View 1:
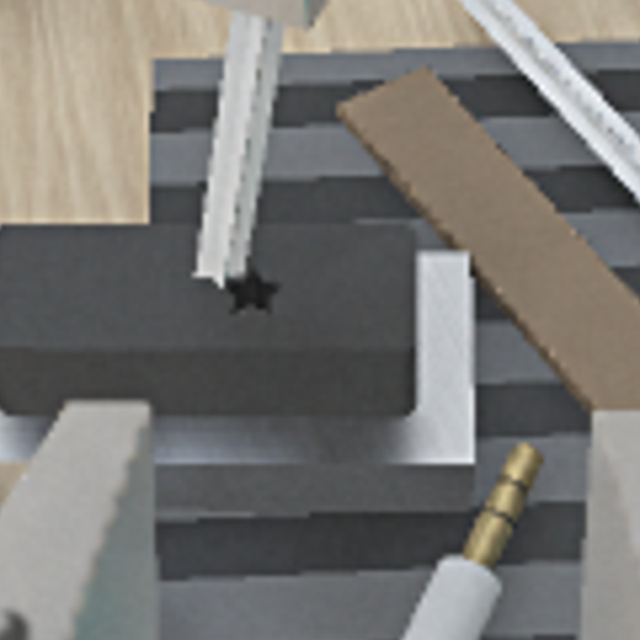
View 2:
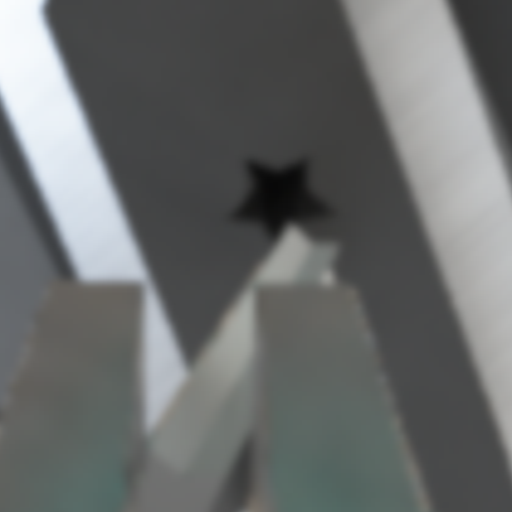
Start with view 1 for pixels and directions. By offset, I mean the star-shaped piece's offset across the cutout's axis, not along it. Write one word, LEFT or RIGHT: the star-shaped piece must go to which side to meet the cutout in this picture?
RIGHT
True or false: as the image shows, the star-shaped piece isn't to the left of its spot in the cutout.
False
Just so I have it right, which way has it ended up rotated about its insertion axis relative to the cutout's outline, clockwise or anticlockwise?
Clockwise
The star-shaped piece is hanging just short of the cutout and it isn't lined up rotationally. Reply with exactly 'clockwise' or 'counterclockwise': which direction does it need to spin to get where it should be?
counterclockwise
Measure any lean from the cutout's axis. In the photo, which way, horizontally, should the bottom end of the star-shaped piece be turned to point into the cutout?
Right
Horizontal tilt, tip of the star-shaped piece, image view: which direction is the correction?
Right
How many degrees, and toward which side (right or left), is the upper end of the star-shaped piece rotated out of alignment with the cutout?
10.4° to the right
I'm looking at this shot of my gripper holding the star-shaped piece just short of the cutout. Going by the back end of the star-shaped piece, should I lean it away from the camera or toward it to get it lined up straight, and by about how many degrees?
Toward the camera, 3.9°
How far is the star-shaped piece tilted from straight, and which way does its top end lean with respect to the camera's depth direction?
3.9 degrees, top end away from the camera
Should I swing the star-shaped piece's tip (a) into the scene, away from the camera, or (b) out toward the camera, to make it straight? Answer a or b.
a
